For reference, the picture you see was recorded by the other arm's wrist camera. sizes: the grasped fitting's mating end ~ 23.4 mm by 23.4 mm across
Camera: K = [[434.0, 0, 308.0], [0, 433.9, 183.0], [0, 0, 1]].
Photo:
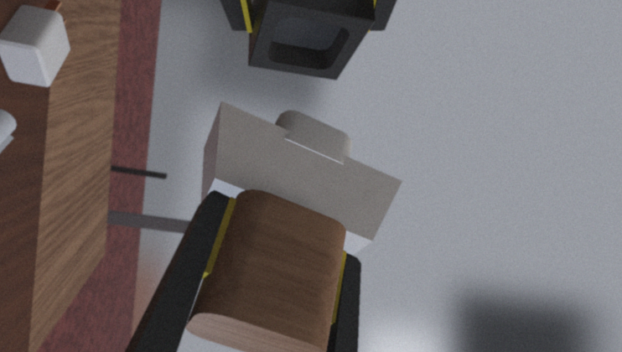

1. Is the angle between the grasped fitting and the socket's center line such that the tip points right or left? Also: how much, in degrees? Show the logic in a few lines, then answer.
Tip at [306, 142]
50 mm back along its center line: [266, 294]
If it were straight, that would be at [309, 310]
The difference has a component of 40.6 px left
At about 3.88 px/mm, that's 40.6 / 3.88 = 10.5 mm
Its back end leans asin(10.5 / 50) = 12° that way, so its tip points right
So: 12 degrees right
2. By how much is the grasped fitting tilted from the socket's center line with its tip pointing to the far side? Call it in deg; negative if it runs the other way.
16
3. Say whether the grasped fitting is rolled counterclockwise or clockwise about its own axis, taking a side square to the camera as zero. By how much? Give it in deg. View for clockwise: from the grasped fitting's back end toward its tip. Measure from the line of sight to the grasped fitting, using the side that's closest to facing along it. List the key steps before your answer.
Across its tip, its midline runs from [273, 128] to [338, 156]
Square to the camera, that would run from [271, 133] to [341, 151]
So it's rolled about 13° clockwise
So: 13 degrees clockwise
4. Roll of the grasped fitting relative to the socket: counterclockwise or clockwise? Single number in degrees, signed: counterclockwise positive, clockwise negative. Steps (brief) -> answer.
Across its tip, its midline runs from [273, 128] to [338, 156]
Matched to the socket, that would run from [272, 130] to [339, 155]
So it's rolled about 5° clockwise
So: -5
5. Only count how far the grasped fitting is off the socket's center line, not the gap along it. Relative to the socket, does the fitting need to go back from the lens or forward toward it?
Forward toward the lens, 2.1 mm.
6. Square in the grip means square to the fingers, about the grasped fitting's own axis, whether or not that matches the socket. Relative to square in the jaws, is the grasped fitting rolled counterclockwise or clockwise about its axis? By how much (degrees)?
8 degrees counterclockwise
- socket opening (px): [307, 45]
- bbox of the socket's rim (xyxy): [264, 14, 353, 71]
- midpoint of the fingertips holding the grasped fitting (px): [283, 230]
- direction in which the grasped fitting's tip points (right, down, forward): [0.20, -0.80, 0.57]
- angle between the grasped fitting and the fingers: 0 degrees
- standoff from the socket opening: 34.5 mm
